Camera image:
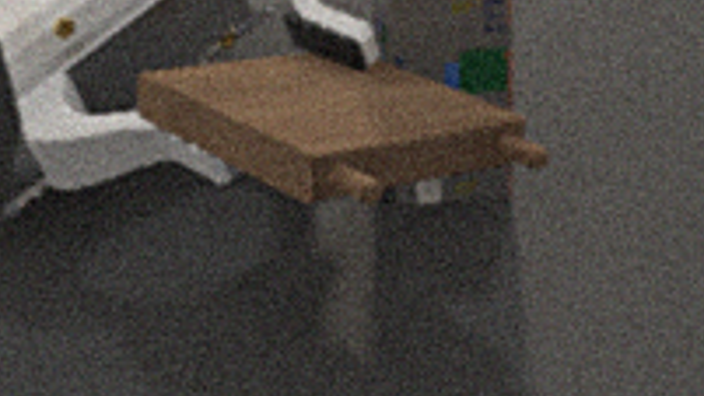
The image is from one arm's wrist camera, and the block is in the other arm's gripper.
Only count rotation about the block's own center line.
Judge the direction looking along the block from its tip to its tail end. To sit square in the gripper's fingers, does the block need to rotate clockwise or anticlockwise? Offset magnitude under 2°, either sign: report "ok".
Anticlockwise

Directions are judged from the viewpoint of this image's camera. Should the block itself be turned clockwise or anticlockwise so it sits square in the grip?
Anticlockwise
